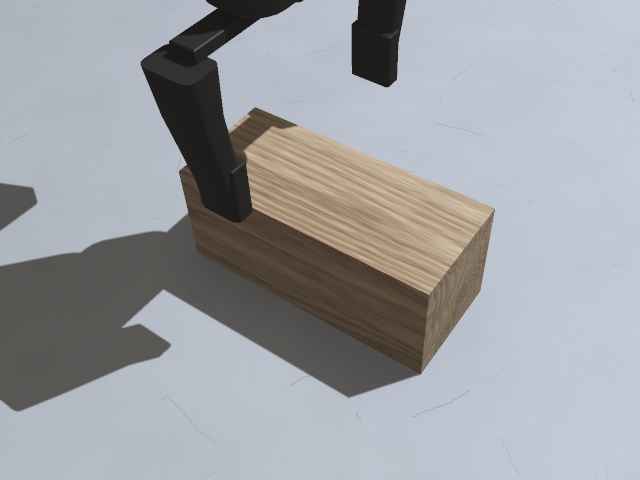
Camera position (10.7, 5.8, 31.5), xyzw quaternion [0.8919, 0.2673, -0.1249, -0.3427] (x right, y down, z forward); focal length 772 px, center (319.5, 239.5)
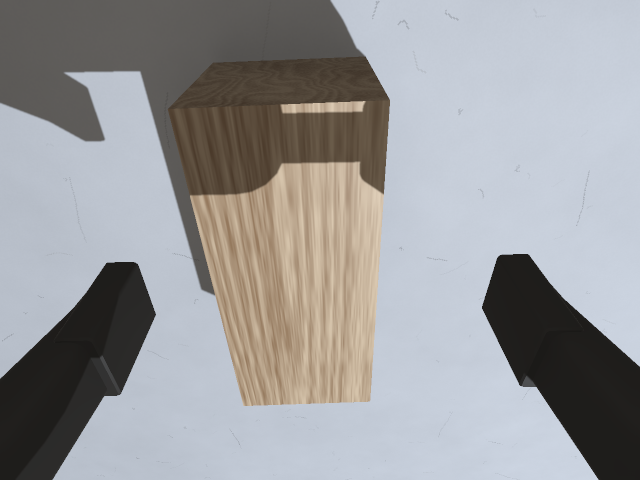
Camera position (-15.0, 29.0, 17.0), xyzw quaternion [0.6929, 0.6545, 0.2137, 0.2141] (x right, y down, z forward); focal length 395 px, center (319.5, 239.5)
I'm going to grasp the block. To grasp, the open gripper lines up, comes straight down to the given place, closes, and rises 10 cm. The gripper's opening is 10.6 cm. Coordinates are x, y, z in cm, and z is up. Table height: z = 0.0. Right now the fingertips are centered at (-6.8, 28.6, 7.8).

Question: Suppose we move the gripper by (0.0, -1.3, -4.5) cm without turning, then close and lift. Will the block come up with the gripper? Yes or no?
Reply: Yes

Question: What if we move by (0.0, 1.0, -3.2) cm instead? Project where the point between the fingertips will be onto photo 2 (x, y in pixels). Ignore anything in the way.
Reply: (342, 228)

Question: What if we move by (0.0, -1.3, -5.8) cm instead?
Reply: (286, 197)

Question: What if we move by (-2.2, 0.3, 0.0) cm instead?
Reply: (323, 226)

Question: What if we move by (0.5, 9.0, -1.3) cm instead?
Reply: (583, 257)

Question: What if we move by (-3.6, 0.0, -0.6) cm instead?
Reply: (311, 173)

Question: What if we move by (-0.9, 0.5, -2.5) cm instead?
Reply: (330, 217)

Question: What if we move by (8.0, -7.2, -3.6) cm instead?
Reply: (183, 363)

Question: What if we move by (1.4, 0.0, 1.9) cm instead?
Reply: (322, 365)
